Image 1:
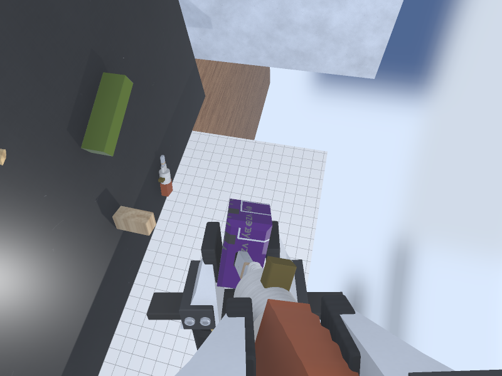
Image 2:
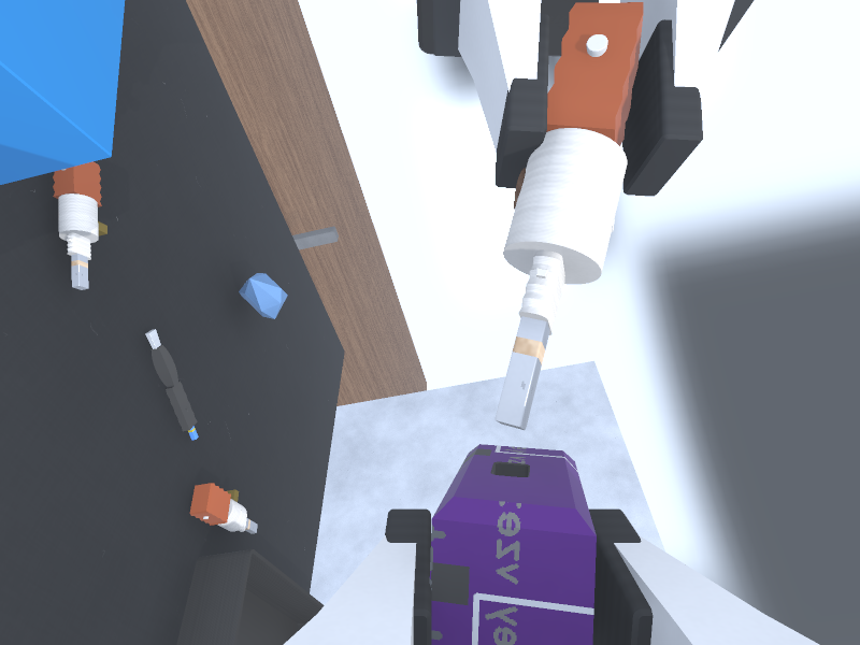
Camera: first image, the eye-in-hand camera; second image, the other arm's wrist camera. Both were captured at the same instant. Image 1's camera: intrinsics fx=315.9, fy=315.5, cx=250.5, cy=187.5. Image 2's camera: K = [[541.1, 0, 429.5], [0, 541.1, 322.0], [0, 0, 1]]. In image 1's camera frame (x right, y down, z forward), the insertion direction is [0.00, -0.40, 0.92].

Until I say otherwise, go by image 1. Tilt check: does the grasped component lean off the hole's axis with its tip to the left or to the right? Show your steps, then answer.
Tip at (241, 258)
50 mm back along its center line: (281, 338)
If it were straight, that would be at (236, 372)
The difference has a component of 43.1 px to the right
At about 3.81 px/mm, that's 43.1 / 3.81 = 11.3 mm
Its back end leans asin(11.3 / 50) = 13° that way, so its tip points to the left
Final answer: Left
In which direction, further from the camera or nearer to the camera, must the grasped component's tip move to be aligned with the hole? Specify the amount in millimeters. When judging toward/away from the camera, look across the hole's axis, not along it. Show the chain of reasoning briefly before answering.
Image 1: tip at (241, 258), hole at (240, 260)
Image 2: tip at (510, 425), hole at (510, 469)
Let g be the gap along the axis, d the offset away from image 1's camera, and s the offset to the right in image 1
s ≈ 0.1 mm
In image 1 it looks -0.6 mm out along the axis: 0.59 g + 0.8 d = -0.6
In image 2 it looks 6.8 mm out along the axis: 0.97 g - 0.25 d + 0.02 s = 6.8
Solving: g = 5.7 mm, d = -5.0 mm
Final answer: Further, 5.0 mm
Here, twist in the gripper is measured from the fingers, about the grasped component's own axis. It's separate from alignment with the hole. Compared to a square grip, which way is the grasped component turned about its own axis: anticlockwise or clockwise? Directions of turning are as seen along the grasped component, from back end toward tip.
Clockwise
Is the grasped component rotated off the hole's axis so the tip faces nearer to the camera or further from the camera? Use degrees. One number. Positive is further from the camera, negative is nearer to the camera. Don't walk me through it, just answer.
12
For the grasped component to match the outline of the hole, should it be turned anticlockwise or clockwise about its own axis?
Anticlockwise
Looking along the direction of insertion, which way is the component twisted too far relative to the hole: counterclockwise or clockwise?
clockwise
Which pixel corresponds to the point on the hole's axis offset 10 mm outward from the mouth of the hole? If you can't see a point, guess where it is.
(240, 275)
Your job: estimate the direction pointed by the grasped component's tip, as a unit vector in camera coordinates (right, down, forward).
[-0.24, -0.20, 0.95]
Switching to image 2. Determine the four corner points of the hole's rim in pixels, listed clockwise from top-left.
(495, 461), (528, 464), (527, 477), (491, 474)
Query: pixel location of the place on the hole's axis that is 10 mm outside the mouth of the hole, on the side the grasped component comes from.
(513, 402)
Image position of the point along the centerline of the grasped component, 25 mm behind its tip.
(547, 280)
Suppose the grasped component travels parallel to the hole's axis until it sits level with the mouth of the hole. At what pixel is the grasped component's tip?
(509, 461)
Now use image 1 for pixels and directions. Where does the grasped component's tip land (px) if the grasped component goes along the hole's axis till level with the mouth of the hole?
(241, 250)
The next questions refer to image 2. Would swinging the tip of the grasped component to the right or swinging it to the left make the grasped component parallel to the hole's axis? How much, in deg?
Right, 12 degrees
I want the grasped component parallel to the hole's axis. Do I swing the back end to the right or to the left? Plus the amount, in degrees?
Left, 12 degrees
